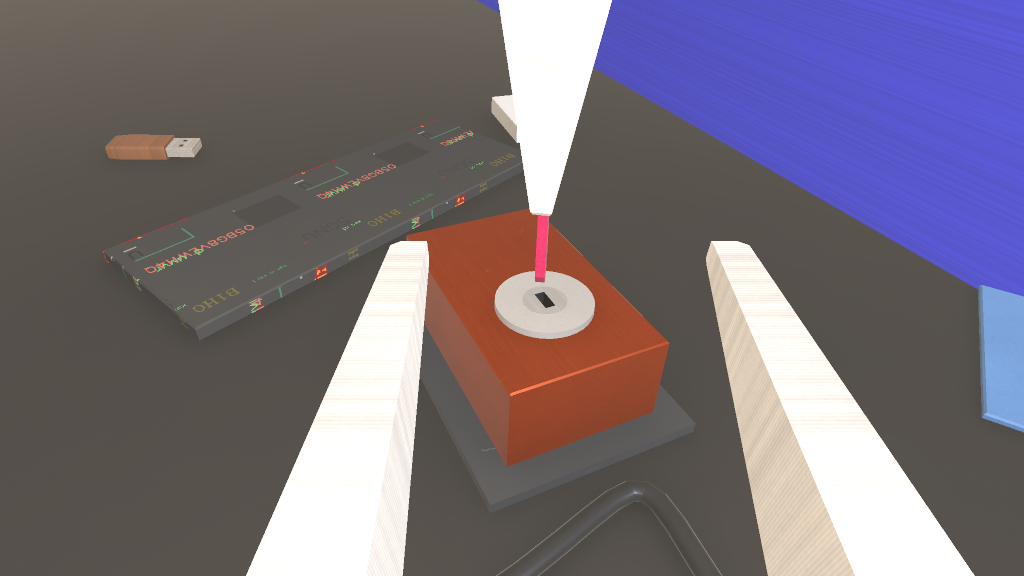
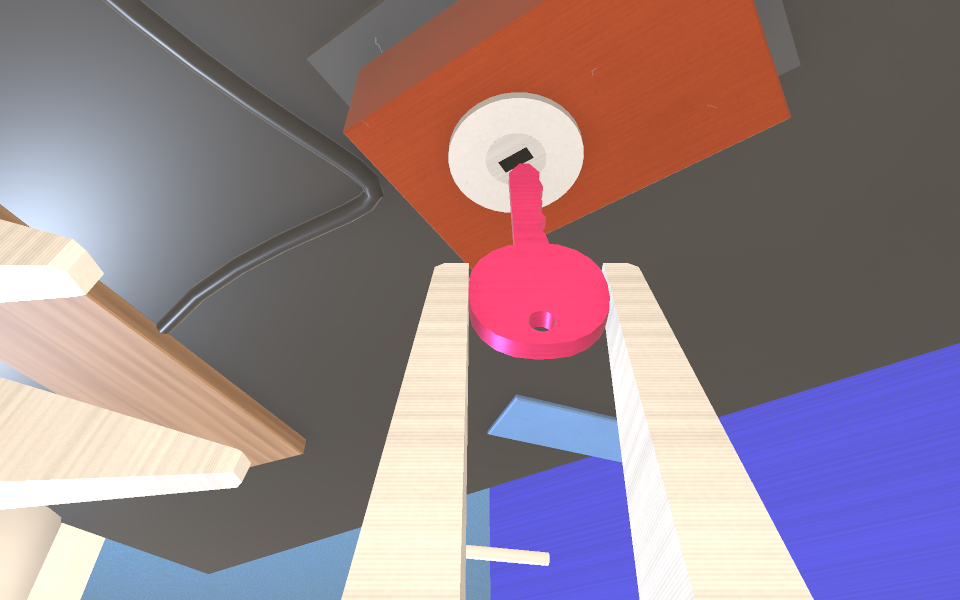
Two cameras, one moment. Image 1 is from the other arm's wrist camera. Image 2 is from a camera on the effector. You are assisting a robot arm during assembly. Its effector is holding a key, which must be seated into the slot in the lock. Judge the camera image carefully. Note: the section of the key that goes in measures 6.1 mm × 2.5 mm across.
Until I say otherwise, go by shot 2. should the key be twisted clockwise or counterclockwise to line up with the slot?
counterclockwise

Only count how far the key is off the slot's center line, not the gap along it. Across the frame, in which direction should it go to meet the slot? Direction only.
left

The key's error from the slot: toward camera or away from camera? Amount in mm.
Toward camera, 1.6 mm.

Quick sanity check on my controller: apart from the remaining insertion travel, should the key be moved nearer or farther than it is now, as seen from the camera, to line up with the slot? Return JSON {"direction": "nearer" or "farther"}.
{"direction": "farther"}

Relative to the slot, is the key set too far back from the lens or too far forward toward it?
Too far forward toward the lens, 1.6 mm.
